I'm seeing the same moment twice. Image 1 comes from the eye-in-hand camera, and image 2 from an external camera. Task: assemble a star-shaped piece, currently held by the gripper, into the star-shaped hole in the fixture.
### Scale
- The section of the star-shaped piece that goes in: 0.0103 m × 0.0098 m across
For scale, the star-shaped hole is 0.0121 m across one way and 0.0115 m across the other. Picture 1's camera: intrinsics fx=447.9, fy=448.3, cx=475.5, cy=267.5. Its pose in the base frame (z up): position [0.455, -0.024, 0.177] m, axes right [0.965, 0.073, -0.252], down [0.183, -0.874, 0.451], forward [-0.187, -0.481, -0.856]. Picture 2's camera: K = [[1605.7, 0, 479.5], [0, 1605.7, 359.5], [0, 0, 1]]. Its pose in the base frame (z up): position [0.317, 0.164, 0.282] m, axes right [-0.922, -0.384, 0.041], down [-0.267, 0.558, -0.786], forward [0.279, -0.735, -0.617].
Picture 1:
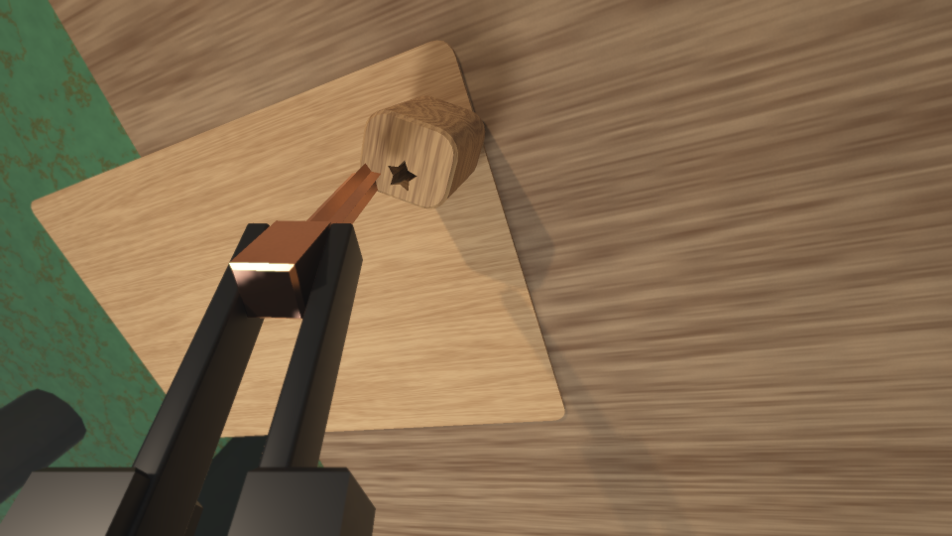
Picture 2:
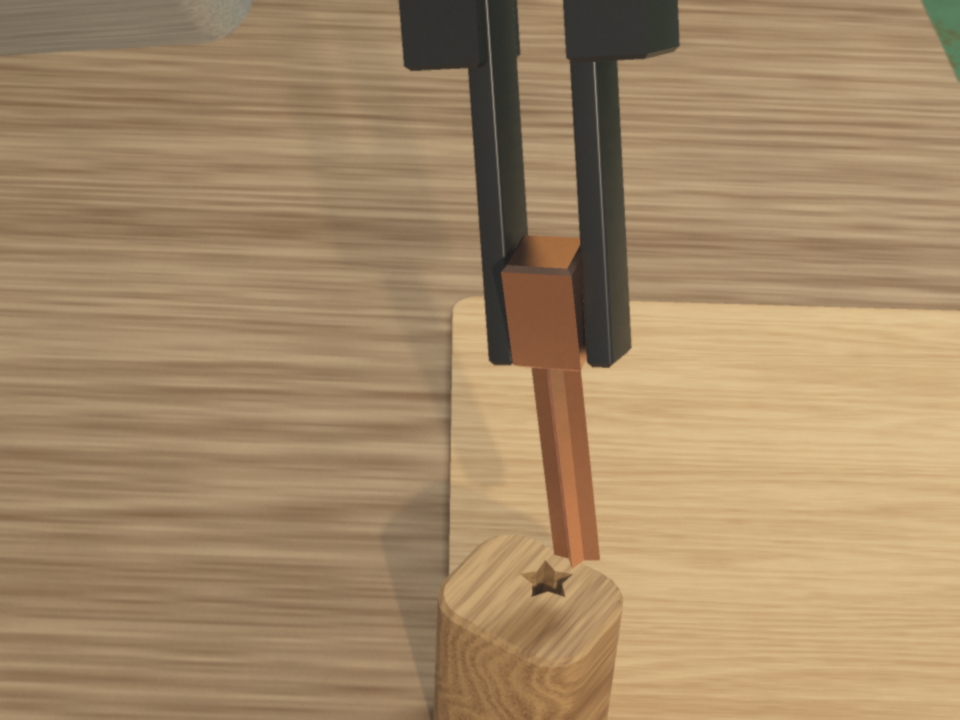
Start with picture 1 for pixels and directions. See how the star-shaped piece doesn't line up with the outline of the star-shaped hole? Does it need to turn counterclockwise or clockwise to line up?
clockwise
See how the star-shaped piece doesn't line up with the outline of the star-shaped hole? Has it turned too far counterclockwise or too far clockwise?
counterclockwise
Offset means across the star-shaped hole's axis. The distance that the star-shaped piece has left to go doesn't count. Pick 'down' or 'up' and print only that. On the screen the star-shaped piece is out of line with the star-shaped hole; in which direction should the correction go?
down
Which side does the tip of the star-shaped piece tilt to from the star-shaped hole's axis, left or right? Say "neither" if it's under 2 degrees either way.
left
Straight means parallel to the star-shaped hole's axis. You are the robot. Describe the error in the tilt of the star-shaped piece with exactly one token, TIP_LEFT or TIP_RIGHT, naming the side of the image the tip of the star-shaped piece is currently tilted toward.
TIP_LEFT
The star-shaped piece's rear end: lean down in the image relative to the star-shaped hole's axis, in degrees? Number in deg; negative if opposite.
2.4
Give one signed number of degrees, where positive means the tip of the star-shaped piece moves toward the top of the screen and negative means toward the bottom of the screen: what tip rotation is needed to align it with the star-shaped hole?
-2.4
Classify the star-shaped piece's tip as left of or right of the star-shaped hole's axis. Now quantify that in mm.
7.0 mm left
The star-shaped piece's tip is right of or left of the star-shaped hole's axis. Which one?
left
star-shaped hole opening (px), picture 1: x=401, y=175
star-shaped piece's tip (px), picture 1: x=367, y=177
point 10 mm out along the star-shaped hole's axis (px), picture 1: x=390, y=183
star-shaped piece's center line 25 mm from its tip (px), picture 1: x=344, y=204
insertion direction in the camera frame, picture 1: [0.25, -0.45, 0.86]
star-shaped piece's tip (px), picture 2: x=579, y=553
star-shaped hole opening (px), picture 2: x=546, y=580
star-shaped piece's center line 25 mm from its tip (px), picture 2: x=568, y=459
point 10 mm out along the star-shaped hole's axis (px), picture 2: x=550, y=548
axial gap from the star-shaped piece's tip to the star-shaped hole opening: 13.3 mm
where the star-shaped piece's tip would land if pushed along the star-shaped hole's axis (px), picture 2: x=574, y=596
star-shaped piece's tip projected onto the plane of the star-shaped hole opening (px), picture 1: x=383, y=168
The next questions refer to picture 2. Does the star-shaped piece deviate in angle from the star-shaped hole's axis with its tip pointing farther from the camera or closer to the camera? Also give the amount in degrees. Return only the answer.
4.5 degrees closer
